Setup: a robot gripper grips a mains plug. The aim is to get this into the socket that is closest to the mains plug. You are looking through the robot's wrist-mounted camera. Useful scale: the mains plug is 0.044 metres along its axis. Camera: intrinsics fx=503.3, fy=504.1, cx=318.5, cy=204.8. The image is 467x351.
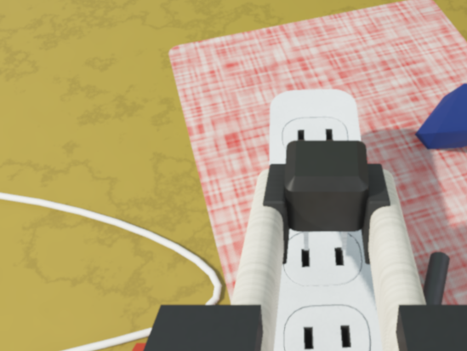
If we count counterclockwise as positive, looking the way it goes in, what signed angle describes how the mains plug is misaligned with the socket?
-2.8°

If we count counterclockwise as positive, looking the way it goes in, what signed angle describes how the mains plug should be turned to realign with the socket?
2.8°

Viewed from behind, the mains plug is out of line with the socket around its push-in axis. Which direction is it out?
Clockwise

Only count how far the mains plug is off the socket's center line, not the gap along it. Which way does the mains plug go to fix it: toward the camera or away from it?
Away from the camera, 4 mm.

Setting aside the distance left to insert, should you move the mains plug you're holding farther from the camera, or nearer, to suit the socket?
Farther

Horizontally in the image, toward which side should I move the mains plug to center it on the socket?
The left.

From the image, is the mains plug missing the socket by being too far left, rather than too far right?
No
